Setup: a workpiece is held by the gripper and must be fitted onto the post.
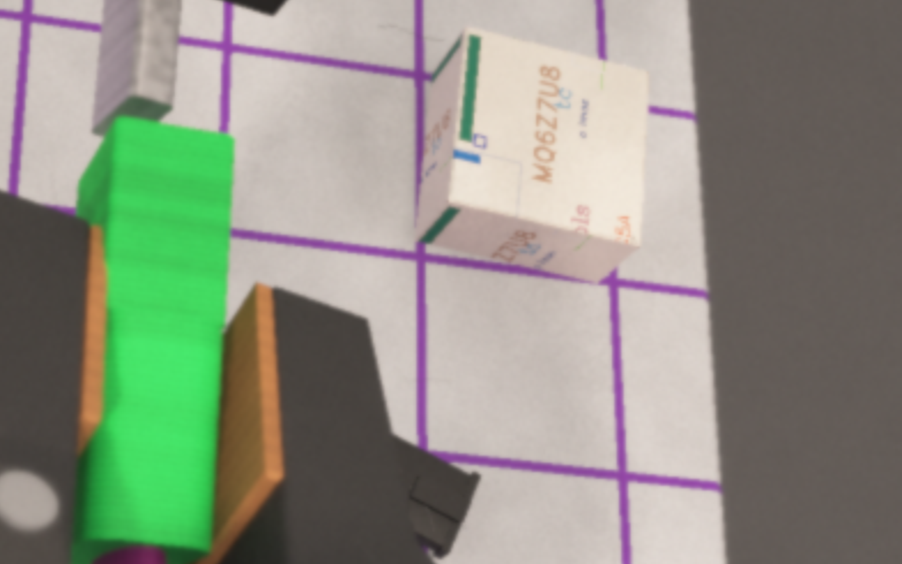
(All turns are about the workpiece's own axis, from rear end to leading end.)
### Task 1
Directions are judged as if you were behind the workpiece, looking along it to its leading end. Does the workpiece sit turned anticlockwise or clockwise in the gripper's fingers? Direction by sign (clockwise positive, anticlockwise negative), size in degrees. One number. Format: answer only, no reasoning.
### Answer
-6
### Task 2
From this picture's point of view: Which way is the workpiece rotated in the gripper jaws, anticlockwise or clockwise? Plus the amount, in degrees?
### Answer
Anticlockwise, 6°
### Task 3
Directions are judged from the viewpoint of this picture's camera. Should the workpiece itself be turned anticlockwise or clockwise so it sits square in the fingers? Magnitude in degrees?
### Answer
Clockwise, 6°
